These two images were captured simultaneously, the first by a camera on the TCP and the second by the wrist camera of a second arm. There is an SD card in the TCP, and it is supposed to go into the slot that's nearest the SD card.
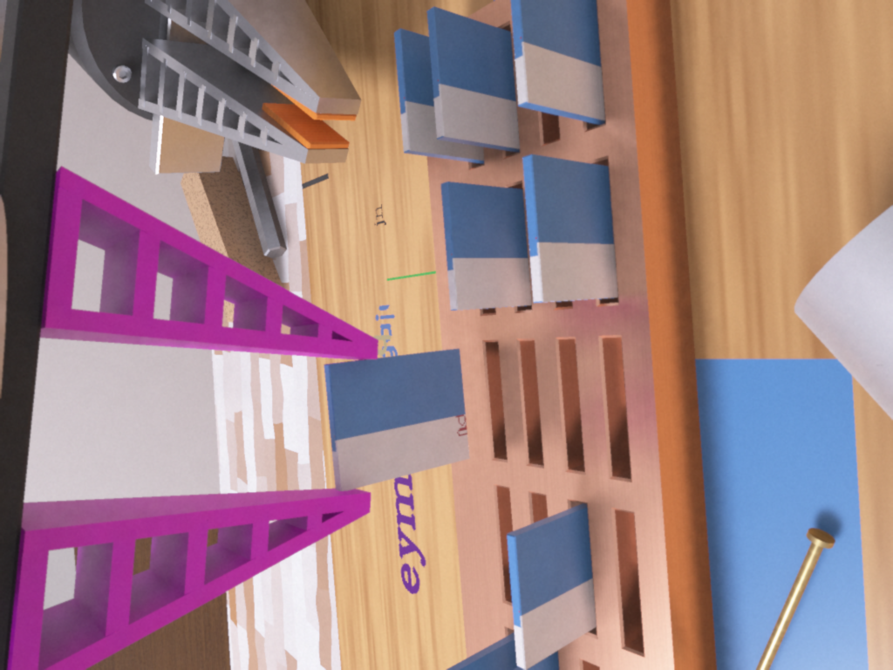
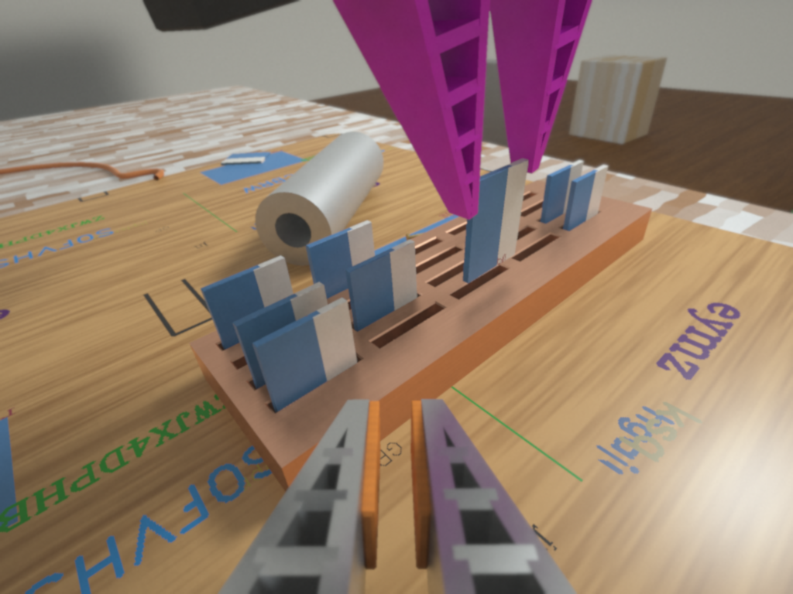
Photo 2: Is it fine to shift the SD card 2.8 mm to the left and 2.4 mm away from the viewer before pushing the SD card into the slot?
Yes. It's already straight, so go ahead.
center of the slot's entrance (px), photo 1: (494, 400)
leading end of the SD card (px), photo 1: (462, 403)
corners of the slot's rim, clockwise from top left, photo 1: (483, 342), (496, 341), (506, 460), (492, 458)
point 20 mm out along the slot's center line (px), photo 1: (424, 415)
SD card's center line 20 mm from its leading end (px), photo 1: (385, 417)
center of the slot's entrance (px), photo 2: (480, 280)
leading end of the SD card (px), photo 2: (489, 267)
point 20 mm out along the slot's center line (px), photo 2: (483, 225)
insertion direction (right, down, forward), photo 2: [0.06, 0.82, 0.57]
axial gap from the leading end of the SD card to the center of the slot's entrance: 6.4 mm
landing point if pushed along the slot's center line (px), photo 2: (488, 284)
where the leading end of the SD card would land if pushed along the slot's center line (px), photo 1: (483, 399)

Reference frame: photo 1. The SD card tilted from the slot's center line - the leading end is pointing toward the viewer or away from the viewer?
toward
